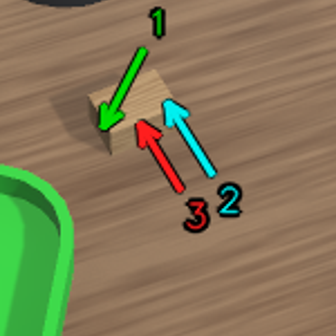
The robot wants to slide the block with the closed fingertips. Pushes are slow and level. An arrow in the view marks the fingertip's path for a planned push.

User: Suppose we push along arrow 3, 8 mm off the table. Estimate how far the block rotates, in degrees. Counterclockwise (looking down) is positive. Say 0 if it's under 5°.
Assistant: 0
